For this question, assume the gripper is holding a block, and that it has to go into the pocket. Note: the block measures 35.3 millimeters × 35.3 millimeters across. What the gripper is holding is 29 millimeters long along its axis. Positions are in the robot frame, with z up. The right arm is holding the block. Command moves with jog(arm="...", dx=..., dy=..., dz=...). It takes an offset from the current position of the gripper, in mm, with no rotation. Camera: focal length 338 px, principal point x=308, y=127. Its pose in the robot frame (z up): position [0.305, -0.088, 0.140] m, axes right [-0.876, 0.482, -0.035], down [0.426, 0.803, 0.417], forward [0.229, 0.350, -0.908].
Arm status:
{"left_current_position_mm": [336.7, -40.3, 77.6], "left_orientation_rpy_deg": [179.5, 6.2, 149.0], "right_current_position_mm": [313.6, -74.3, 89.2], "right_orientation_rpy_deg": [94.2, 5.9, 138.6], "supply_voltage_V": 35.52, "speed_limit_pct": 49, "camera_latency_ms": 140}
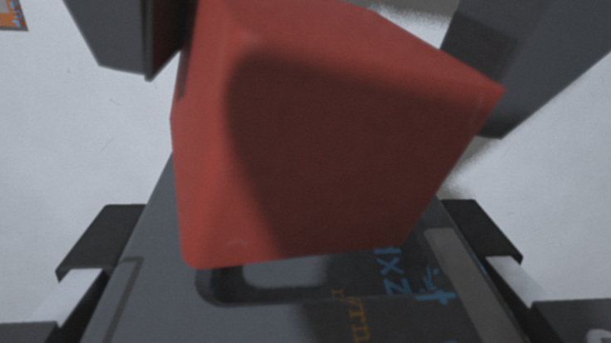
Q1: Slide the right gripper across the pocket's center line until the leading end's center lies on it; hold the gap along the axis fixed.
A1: jog(arm="right", dx=-6.2, dy=3.4, dz=-4.7)

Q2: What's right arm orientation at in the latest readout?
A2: [94.2, 5.9, 138.6]
